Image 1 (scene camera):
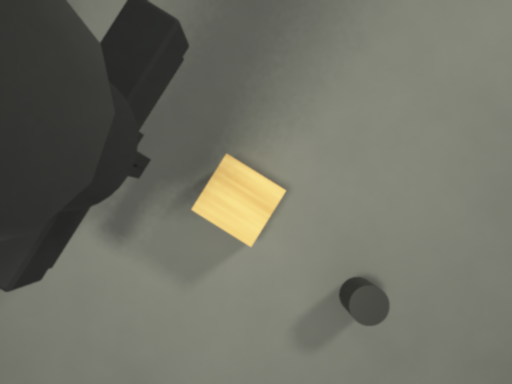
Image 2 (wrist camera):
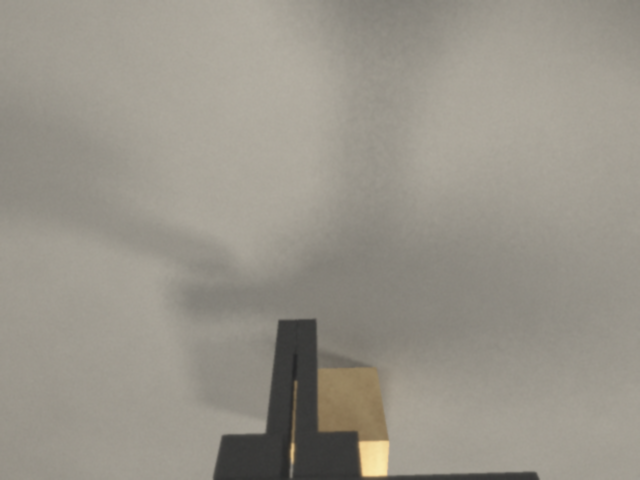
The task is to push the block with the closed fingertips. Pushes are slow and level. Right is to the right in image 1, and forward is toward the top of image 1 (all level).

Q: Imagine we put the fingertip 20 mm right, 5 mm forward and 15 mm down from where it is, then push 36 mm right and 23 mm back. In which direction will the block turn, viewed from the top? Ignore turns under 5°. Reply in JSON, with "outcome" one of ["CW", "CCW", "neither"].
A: {"outcome": "neither"}
